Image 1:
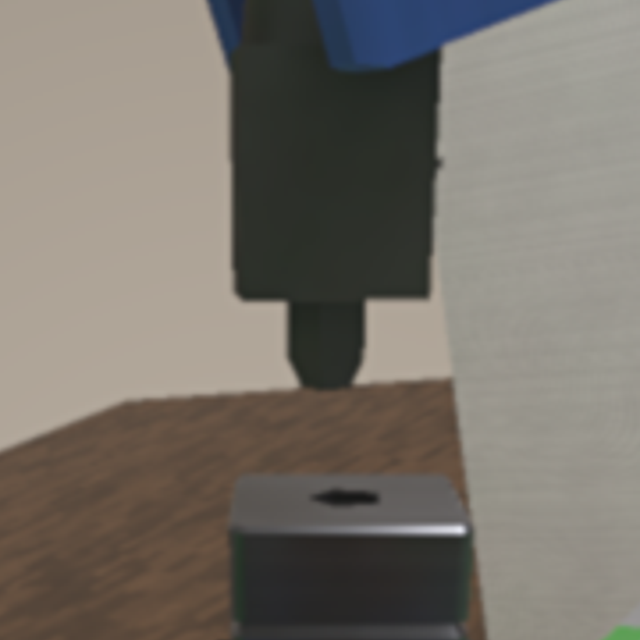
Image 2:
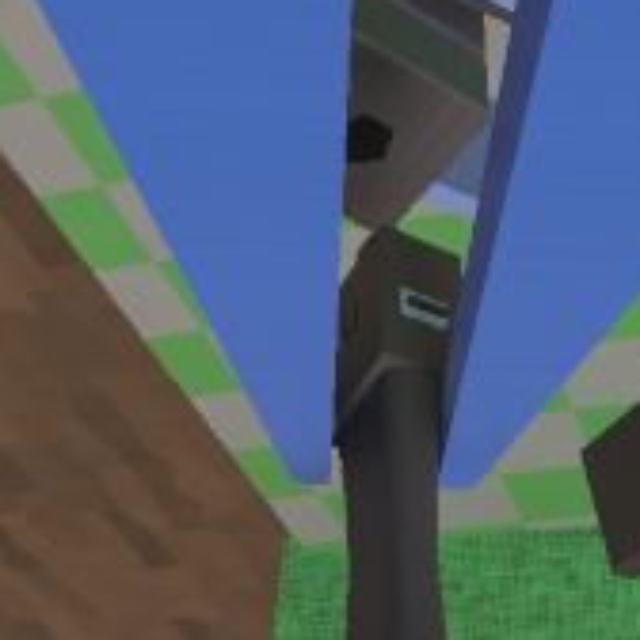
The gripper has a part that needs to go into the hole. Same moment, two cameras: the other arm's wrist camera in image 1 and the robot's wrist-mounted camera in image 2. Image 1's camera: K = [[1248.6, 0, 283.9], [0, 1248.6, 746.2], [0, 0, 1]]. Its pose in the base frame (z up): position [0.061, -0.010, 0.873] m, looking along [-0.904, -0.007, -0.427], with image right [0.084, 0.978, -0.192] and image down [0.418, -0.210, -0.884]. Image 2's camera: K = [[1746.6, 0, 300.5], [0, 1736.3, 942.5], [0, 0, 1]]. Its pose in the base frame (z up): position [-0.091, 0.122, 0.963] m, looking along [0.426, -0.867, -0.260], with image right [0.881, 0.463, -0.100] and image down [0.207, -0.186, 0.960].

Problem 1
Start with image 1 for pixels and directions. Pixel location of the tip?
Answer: [326, 387]
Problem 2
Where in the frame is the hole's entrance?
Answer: [346, 497]
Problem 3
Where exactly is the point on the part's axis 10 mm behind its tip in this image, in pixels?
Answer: [329, 233]
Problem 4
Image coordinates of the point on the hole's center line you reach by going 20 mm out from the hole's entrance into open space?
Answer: [352, 211]
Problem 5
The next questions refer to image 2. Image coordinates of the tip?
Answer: [387, 239]
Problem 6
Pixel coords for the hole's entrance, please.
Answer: [363, 140]
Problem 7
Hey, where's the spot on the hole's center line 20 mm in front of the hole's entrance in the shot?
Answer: [365, 301]
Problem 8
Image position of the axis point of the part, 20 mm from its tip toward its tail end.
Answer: [389, 406]
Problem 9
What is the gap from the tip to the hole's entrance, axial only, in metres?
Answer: 0.009
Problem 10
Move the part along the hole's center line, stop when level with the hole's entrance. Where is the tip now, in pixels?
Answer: [385, 171]
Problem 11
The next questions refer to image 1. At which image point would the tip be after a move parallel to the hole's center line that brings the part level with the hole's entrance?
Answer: [325, 510]
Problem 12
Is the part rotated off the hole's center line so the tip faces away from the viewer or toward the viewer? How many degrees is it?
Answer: 0°
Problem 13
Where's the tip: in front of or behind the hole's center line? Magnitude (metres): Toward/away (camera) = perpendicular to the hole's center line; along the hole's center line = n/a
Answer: 0.004 m in front
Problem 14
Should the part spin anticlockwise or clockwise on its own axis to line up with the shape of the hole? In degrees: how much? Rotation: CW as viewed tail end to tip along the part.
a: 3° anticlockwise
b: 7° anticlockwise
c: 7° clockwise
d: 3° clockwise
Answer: c
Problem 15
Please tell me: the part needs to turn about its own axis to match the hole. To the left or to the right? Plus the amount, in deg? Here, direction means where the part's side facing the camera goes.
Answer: 7° left
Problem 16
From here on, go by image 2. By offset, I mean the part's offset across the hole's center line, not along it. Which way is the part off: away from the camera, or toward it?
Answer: away
